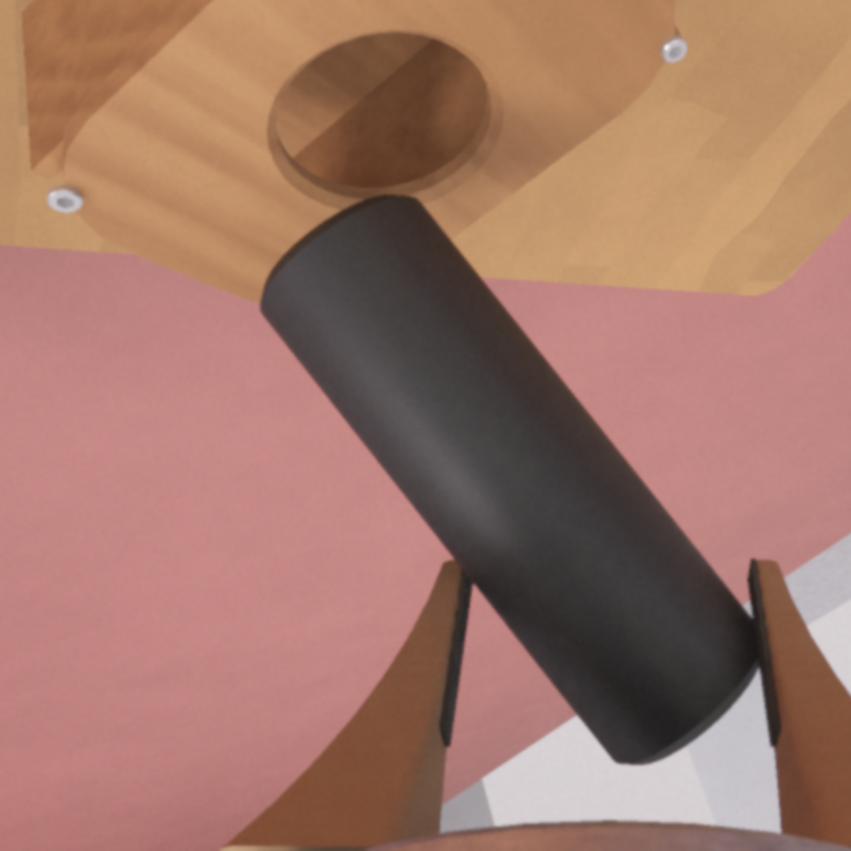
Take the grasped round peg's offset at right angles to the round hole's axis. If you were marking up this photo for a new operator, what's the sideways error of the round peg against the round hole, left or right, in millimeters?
Left, 13.2 mm

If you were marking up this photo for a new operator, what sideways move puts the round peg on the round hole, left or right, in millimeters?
Right, 13.2 mm

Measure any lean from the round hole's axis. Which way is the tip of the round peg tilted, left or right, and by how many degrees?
Left, 21.2 degrees

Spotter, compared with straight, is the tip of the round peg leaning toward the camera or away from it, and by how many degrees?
Toward the camera, 21.5°

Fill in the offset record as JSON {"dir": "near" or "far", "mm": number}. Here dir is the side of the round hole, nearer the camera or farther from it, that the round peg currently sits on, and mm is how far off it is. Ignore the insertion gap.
{"dir": "far", "mm": 2.9}

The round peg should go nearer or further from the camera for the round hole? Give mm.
Nearer, 2.9 mm.
